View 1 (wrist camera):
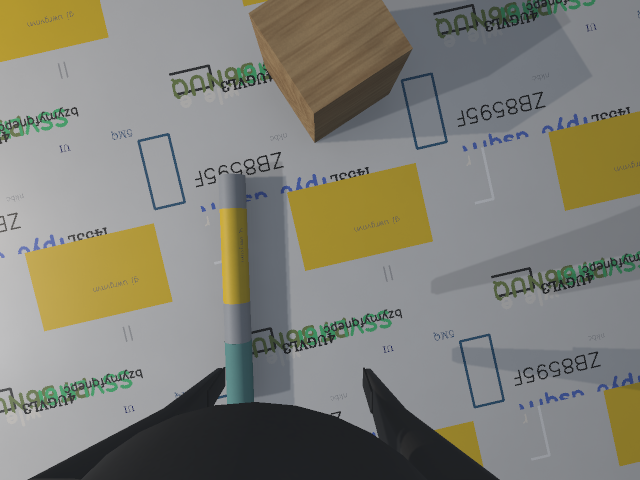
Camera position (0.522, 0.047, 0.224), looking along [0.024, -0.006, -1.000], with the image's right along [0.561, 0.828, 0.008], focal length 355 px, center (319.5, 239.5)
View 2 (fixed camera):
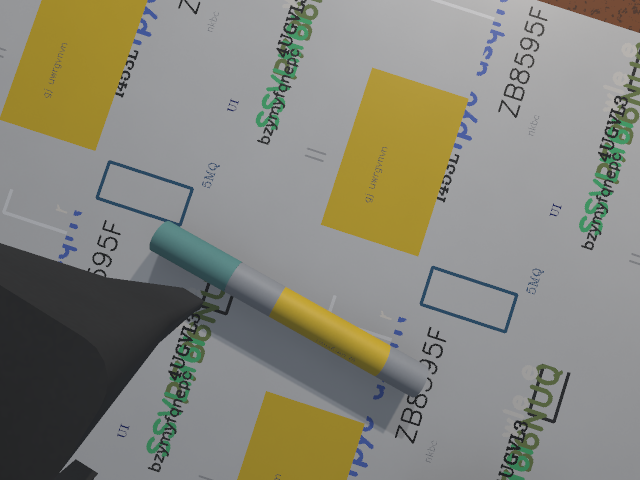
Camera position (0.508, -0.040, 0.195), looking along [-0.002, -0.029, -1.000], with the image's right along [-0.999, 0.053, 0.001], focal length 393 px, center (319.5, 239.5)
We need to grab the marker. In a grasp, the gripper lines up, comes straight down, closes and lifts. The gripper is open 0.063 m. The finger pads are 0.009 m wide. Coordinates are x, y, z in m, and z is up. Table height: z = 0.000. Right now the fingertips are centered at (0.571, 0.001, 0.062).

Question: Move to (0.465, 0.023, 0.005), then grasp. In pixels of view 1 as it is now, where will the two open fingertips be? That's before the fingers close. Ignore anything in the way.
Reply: (181, 177) and (284, 178)

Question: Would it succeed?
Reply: Yes

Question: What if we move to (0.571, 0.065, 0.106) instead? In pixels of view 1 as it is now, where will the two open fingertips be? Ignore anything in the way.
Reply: (350, 322) and (537, 323)

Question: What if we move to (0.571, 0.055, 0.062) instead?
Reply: (321, 311) and (458, 312)

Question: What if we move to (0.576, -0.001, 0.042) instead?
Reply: (237, 370) and (359, 370)
